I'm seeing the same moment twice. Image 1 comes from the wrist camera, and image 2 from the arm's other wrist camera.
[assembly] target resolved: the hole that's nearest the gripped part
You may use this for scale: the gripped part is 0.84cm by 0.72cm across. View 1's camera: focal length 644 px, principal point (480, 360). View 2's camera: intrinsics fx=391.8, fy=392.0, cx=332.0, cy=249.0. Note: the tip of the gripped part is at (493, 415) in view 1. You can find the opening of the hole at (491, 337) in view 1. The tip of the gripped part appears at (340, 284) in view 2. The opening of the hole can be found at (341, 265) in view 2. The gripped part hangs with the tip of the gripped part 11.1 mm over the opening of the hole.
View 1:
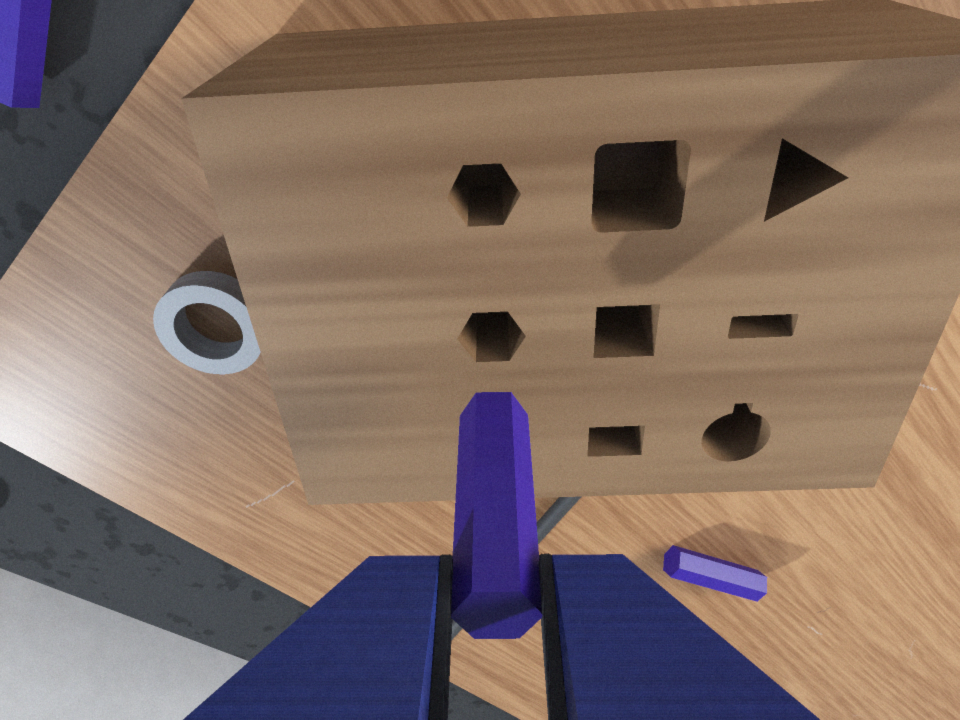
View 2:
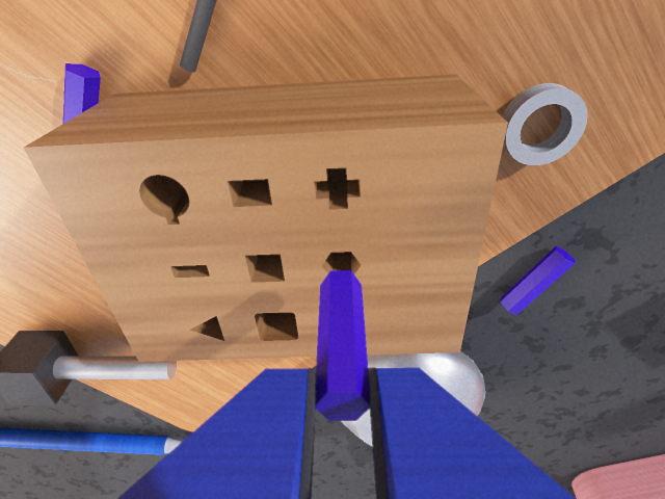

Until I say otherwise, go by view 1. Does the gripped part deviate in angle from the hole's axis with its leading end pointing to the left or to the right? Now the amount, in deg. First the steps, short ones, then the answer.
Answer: Leading end at (493, 415)
20 mm back along its center line: (495, 550)
If it were straight, that would be at (495, 550)
The difference has a component of 0.0 px to the left
At about 10.25 px/mm, that's 0.0 / 10.25 = 0.0 mm
Its back end leans asin(0.0 / 20) = 0° that way
Answer: 0°
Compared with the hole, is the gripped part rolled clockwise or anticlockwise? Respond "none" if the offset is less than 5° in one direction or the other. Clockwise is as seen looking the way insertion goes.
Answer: none
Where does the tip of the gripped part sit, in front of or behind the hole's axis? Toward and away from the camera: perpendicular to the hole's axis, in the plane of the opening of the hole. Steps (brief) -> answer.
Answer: View 1: leading end at (493, 415), hole at (491, 337)
View 2: leading end at (340, 284), hole at (341, 265)
Let g be the gap along the axis, d the offset away from view 1's camera, and s the offset to the right in view 1
s ≈ 0.2 mm
In view 1 it looks 9.5 mm out along the axis: 0.56 g + 0.83 d = 9.5
In view 2 it looks 3.8 mm out along the axis: 0.62 g - 0.78 d = 3.8
Solving: g = 11.1 mm, d = 4.0 mm
Answer: Behind
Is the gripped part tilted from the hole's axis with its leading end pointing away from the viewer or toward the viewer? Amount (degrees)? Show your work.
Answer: If it were straight, the gripped part would be seen about 41° from end-on
It's seen about 41° from end-on
Its back end leans 41 - 41 = 0°
Answer: 0°
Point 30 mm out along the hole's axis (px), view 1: (493, 513)
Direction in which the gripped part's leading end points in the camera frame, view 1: [0.01, -0.59, 0.81]
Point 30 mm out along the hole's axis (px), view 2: (343, 376)
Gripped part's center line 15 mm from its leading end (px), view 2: (341, 342)
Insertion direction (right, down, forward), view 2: [0.01, -0.59, 0.81]
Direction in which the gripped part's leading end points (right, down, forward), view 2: [0.01, -0.59, 0.81]
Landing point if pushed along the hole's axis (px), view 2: (340, 252)
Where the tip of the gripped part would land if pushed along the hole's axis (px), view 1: (493, 361)
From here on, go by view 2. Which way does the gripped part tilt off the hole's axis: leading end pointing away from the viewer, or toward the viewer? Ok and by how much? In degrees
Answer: 0°
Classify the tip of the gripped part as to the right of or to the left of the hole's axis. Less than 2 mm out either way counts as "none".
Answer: none
